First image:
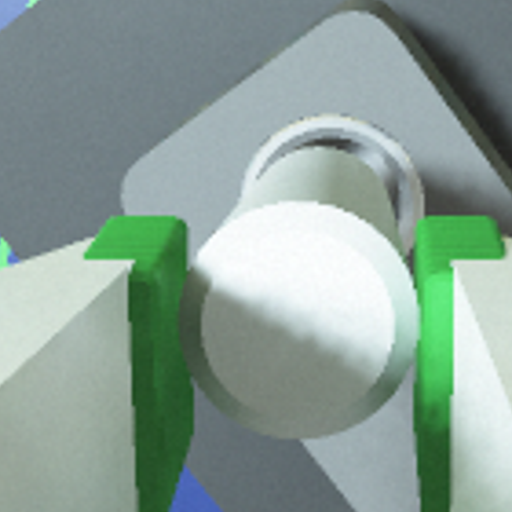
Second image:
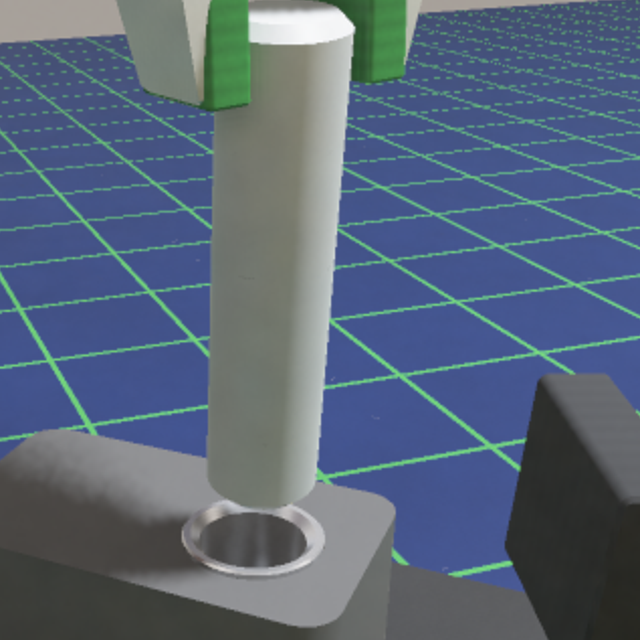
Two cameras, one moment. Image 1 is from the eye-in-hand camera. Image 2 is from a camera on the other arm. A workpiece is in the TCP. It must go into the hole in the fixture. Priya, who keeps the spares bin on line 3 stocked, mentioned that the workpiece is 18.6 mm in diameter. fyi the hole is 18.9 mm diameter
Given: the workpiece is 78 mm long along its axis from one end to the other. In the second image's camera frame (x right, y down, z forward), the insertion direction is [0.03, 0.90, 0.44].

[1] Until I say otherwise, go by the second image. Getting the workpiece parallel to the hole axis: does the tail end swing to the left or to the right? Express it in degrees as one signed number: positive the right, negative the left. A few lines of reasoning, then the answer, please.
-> Leading end at [260, 483]
50 mm back along its center line: [274, 210]
If it were straight, that would be at [267, 197]
The difference has a component of 7.7 px to the right
At about 6.7 px/mm, that's 7.7 / 6.7 = 1.1 mm
Its tail end leans asin(1.1 / 50) = 1° that way, so its leading end points to the left
Final answer: -1
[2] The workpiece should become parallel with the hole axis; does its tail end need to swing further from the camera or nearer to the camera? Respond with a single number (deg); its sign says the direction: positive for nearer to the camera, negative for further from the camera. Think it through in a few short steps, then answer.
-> If it were straight, the workpiece would be seen about 60° from end-on
It's seen about 54° from end-on
Its tail end leans 60 - 54 = 6° nearer to the camera, so its leading end points further from the camera
Final answer: -6
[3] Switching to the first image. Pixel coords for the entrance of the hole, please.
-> [331, 208]
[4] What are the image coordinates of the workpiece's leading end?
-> [320, 218]
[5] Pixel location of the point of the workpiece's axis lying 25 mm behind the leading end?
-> [315, 241]
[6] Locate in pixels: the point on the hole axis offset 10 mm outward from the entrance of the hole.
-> [327, 223]
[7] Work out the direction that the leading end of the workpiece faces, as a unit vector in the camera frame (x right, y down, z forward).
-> [-0.01, -0.13, 0.99]
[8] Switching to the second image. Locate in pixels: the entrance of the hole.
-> [252, 532]
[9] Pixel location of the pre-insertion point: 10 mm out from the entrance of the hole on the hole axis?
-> [253, 483]
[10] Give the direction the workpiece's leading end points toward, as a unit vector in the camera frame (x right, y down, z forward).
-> [0.02, 0.84, 0.54]
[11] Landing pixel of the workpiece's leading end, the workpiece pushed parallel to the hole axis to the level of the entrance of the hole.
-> [259, 533]
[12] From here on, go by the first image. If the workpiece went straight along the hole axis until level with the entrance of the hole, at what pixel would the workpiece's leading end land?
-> [325, 202]
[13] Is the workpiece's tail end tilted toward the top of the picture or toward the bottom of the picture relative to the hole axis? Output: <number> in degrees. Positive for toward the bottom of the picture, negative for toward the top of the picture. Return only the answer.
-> -6
